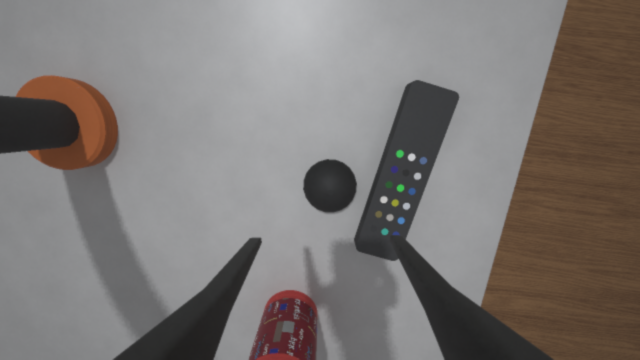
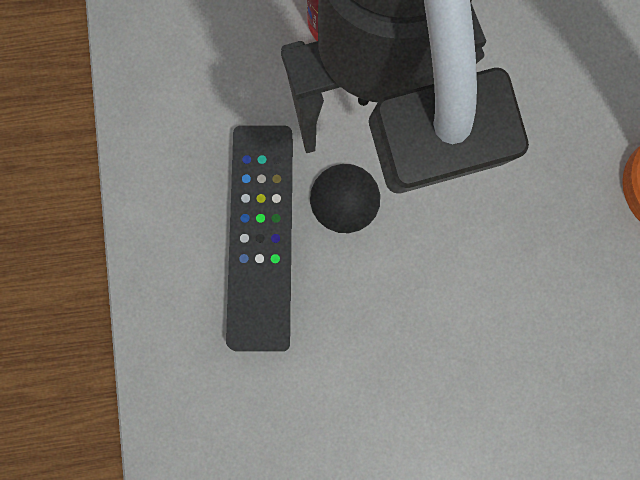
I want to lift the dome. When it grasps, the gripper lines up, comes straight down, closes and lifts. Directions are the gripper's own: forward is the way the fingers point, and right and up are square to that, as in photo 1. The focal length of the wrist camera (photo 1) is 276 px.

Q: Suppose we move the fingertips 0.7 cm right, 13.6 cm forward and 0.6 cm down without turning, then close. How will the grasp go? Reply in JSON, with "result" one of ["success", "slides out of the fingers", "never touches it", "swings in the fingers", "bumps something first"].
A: {"result": "slides out of the fingers"}

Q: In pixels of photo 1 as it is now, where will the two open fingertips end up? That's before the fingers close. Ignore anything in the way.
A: (298, 189) and (364, 188)
